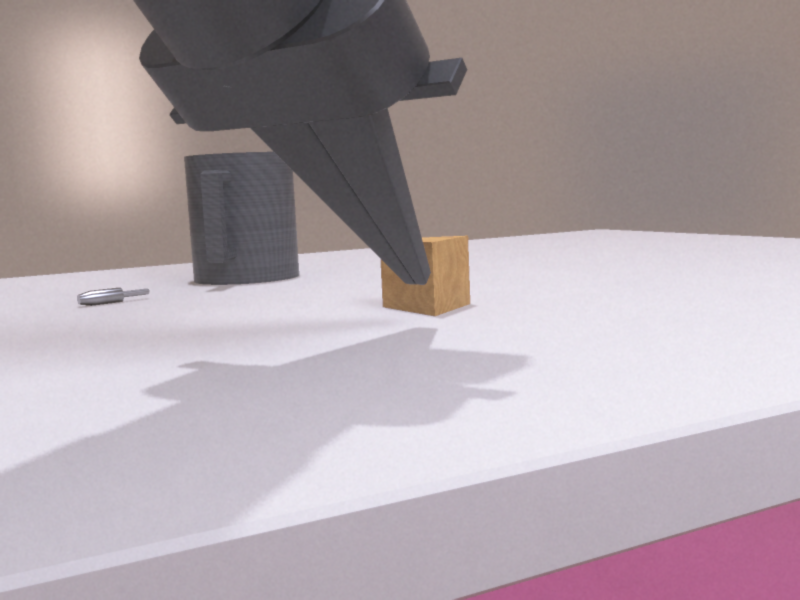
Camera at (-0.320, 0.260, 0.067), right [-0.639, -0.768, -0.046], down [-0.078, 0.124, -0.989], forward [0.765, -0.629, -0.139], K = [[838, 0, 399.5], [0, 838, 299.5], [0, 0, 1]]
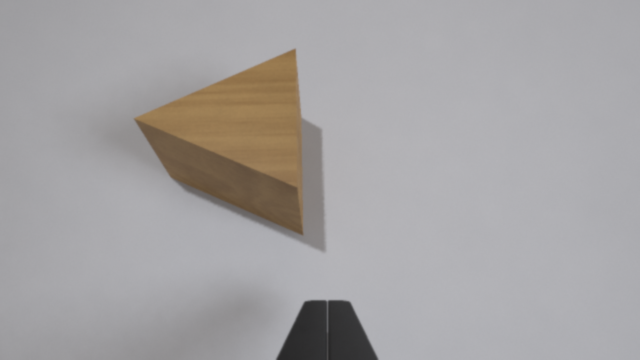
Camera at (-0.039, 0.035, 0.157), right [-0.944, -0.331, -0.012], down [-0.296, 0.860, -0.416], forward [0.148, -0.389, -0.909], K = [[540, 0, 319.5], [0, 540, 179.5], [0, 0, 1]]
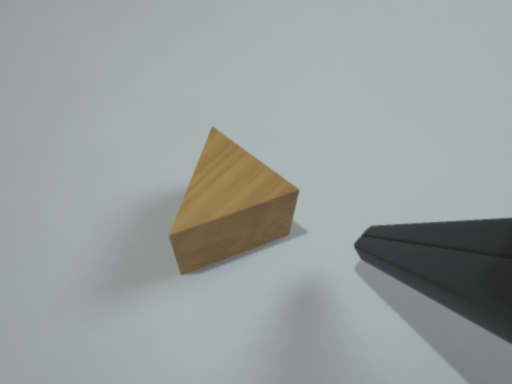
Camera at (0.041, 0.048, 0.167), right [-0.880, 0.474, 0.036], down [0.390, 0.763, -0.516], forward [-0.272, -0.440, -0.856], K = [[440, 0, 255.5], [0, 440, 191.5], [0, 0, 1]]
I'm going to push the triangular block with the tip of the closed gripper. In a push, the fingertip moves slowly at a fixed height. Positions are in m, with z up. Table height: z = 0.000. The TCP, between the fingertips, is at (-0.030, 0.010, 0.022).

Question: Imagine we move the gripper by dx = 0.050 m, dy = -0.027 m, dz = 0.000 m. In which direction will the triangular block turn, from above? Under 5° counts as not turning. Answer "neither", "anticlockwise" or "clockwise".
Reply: clockwise
